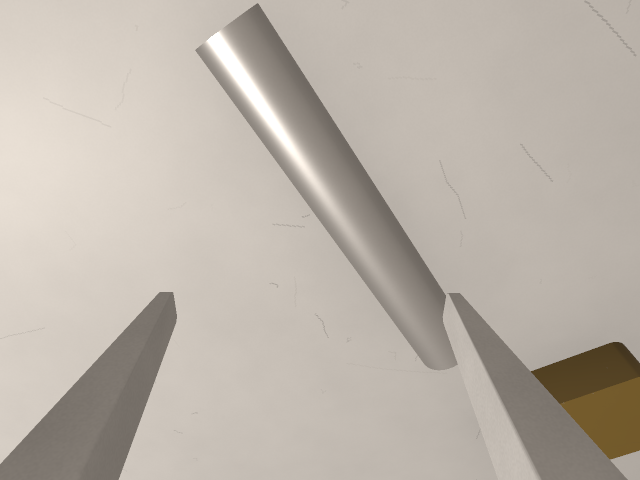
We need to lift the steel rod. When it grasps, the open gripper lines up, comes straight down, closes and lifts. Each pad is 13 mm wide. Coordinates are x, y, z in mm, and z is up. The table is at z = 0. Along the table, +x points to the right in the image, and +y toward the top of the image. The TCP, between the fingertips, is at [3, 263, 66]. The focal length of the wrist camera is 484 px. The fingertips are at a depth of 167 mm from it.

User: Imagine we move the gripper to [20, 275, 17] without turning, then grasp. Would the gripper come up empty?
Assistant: Yes.
